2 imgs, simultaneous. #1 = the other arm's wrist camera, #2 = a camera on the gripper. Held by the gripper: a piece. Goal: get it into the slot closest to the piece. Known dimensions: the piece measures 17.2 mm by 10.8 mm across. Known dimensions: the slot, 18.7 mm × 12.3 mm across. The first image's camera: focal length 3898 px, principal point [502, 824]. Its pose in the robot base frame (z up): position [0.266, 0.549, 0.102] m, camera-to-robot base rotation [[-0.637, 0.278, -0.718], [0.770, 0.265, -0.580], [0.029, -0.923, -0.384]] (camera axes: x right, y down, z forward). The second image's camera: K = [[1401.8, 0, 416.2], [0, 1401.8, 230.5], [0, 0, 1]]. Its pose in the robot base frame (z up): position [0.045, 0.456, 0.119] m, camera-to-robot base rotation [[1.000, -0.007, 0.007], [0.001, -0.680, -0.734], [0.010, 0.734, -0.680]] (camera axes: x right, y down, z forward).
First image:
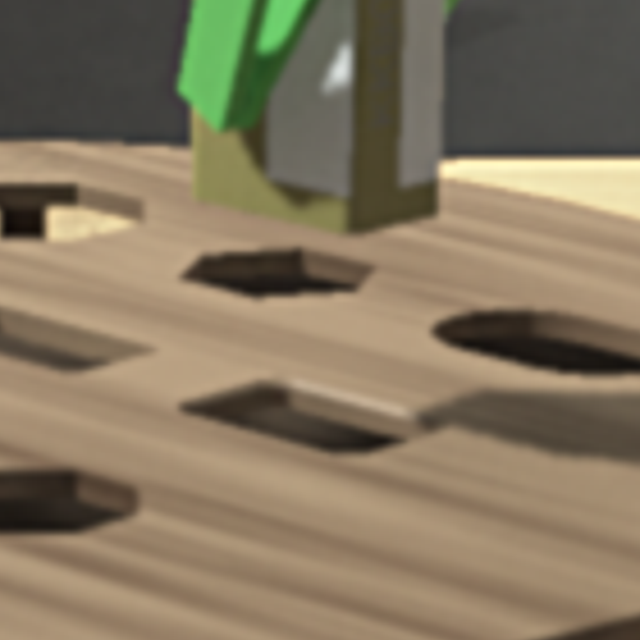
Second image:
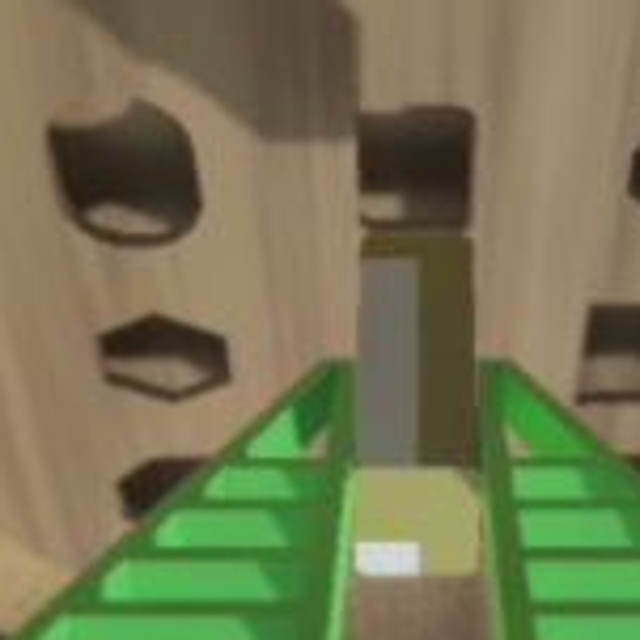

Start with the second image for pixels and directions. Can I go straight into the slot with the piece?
Yes. It's lined up and straight, so guide it straight in.
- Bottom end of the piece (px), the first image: [315, 206]
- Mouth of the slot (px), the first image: [313, 415]
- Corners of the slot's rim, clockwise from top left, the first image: [173, 407], [278, 377], [453, 424], [349, 457]
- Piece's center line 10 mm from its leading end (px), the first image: [317, 76]
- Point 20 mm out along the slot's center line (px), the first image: [315, 164]
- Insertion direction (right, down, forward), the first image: [-0.03, 0.92, 0.38]
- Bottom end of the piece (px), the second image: [416, 294]
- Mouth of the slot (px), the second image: [414, 173]
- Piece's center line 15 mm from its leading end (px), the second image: [416, 420]
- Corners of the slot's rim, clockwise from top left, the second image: [353, 108], [474, 107], [469, 232], [358, 233]
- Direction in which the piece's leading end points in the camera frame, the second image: [0.00, -0.73, 0.68]
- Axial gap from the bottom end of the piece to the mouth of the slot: 16.8 mm
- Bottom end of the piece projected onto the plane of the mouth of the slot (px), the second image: [415, 173]
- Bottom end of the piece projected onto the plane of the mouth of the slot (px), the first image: [312, 416]
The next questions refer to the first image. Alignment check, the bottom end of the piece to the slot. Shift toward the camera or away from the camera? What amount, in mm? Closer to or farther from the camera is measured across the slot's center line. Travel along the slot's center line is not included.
0.1 mm away
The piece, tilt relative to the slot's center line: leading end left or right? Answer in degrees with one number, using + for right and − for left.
0
